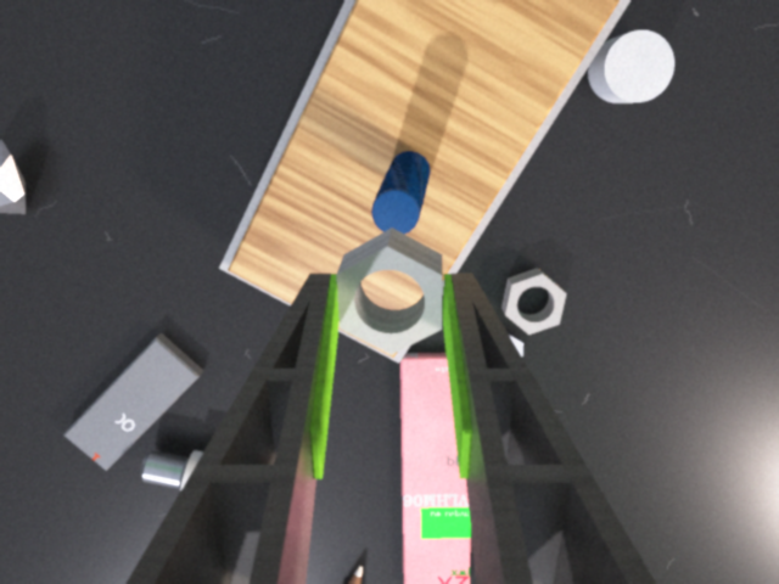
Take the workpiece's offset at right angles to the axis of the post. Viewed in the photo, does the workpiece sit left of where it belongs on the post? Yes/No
No
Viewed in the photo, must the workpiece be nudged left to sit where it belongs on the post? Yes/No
Yes
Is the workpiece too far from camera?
Yes
